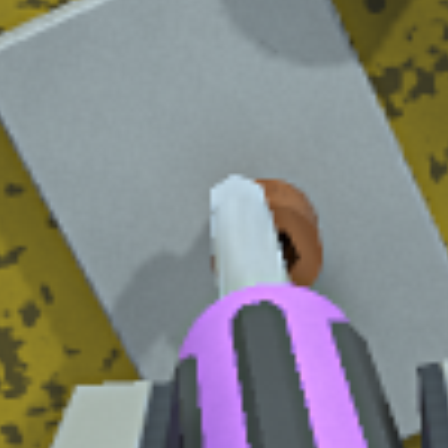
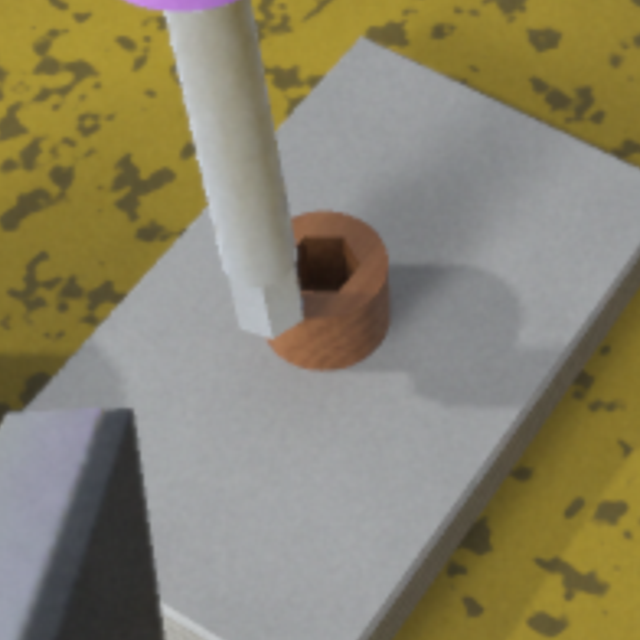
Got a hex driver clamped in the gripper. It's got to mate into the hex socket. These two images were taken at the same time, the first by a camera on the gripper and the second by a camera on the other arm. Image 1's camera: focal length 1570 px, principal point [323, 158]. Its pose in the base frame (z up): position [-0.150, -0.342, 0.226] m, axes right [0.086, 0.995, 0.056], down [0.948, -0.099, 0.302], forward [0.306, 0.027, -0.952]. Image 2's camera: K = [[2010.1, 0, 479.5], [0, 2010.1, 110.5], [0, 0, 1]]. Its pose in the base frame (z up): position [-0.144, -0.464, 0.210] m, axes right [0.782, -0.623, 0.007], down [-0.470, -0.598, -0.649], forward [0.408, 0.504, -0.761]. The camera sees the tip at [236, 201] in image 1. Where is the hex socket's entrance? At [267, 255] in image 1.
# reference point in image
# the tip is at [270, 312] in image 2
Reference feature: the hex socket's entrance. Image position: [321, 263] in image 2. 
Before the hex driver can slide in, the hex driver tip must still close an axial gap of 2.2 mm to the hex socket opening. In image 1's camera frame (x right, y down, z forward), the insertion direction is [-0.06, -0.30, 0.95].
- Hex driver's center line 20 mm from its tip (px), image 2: [247, 198]
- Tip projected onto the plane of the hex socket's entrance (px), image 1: [236, 195]
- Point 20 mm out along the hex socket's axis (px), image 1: [270, 312]
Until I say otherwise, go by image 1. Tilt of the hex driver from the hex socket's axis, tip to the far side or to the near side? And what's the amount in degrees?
1° to the far side
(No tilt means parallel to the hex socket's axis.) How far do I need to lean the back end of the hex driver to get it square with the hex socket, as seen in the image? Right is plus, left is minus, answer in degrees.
-3°
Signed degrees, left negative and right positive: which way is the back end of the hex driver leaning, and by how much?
+3°
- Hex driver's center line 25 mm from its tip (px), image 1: [249, 263]
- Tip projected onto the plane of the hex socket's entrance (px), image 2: [272, 323]
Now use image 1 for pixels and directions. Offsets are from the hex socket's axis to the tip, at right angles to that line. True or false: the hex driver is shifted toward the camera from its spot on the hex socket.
True
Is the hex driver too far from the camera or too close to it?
Too close to the camera, by 9.0 mm.
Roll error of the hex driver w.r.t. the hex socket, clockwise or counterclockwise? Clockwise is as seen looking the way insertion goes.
Clockwise
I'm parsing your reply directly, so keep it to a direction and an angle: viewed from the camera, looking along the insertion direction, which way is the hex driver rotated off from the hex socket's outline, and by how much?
clockwise 20°
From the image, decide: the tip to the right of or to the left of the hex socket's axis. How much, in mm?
3.9 mm left
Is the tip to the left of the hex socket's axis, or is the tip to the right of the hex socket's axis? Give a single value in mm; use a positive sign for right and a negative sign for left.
-3.9
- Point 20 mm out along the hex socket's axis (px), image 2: [311, 155]
